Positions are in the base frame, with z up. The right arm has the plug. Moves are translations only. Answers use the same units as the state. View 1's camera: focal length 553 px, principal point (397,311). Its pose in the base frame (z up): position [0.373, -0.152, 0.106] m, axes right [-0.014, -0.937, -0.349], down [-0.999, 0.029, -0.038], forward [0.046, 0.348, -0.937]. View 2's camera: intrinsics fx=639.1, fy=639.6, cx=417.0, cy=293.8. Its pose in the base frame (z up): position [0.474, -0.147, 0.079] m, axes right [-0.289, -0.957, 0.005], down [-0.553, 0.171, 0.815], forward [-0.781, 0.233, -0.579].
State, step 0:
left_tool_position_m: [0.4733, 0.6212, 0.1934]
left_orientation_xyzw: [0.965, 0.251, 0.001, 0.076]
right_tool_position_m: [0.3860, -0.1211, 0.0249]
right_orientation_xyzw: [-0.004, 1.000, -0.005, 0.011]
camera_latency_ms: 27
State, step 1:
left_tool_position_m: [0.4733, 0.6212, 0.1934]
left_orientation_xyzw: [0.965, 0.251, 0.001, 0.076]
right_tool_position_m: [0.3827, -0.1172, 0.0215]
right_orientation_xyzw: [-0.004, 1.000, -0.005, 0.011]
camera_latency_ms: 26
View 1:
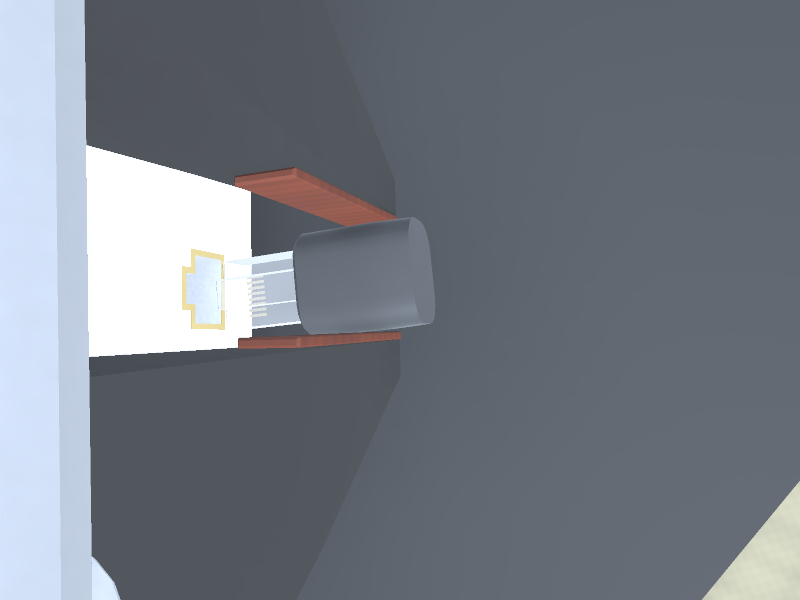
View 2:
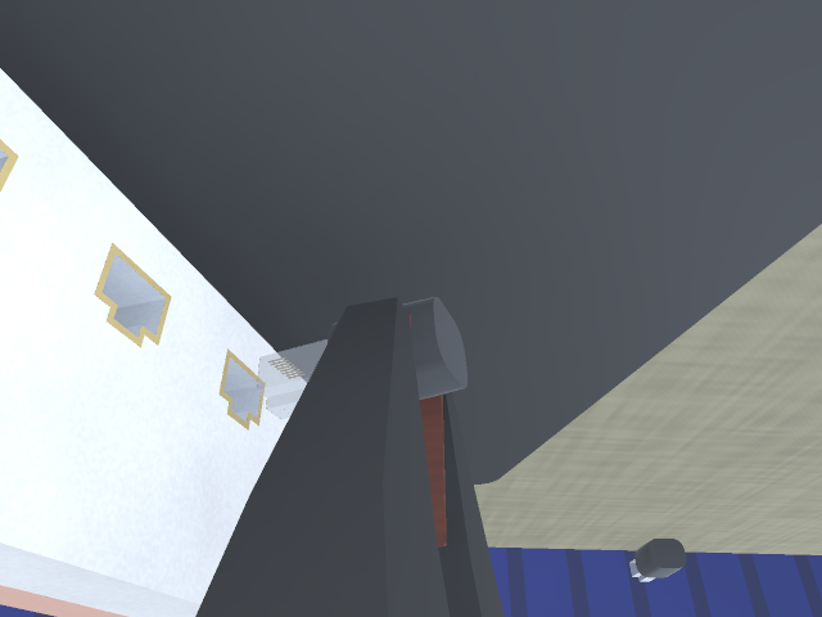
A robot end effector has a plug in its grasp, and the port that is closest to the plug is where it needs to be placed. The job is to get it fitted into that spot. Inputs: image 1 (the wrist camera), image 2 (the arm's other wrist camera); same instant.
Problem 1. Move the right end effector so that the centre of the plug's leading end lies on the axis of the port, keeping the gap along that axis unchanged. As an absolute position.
[0.3840, -0.1172, 0.0216]
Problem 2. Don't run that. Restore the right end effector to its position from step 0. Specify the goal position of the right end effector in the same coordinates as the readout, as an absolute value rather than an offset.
[0.3860, -0.1211, 0.0249]
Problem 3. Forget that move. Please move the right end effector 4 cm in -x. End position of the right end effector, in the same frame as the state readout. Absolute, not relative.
[0.3427, -0.1172, 0.0215]
